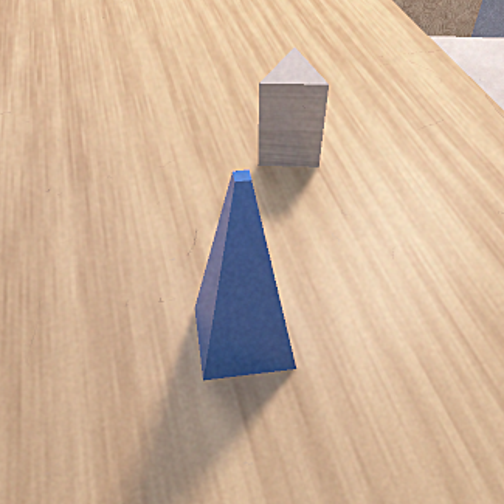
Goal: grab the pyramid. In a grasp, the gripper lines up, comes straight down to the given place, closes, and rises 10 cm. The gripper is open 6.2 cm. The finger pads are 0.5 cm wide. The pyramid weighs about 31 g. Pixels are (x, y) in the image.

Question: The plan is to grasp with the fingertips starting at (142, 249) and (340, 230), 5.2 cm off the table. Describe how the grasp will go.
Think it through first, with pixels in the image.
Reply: Way in: clear.
The fingers overlap it by 2.4 cm from their tips.
Width at the pads: 1.3 cm
Once gripped, the pads press on it about 10° from head-on.
Weight: about 31 g
Center of mass: (243, 300), 0.0 cm horizontally from the middle of where it's gripped
The pads can hold that.
Answer: It's held firmly, and lifts cleanly.
